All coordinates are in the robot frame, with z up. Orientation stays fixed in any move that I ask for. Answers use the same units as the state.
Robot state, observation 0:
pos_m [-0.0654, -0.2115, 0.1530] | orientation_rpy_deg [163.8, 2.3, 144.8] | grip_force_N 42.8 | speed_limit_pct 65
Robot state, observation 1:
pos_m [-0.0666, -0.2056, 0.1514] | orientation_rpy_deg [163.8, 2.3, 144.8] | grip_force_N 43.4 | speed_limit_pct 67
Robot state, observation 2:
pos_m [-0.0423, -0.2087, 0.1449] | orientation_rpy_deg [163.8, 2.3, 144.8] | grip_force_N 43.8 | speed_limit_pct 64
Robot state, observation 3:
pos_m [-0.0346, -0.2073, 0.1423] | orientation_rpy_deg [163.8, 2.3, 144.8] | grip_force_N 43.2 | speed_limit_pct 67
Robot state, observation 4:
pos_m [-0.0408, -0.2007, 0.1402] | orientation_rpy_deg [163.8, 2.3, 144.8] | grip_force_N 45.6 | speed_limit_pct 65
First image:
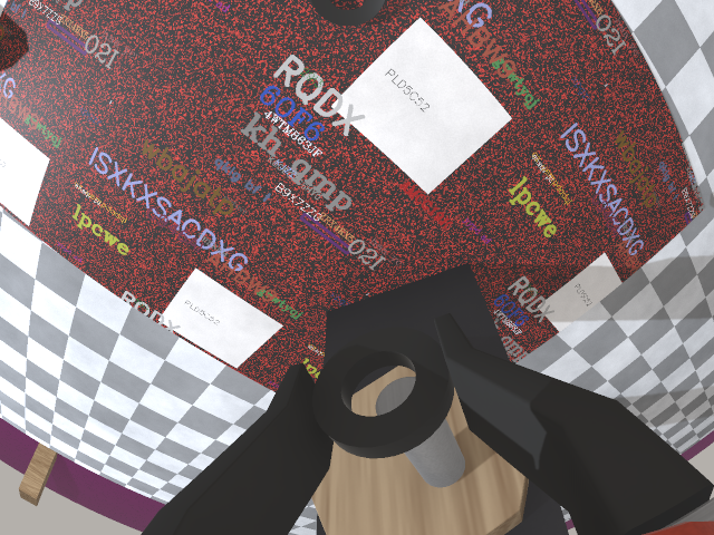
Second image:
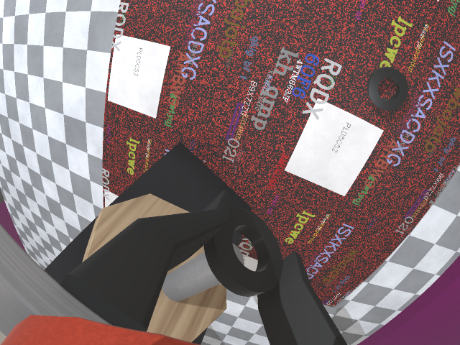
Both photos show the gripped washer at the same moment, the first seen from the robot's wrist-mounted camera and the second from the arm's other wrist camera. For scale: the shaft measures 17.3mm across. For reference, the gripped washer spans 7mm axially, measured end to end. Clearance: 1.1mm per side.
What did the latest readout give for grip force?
45.6 N
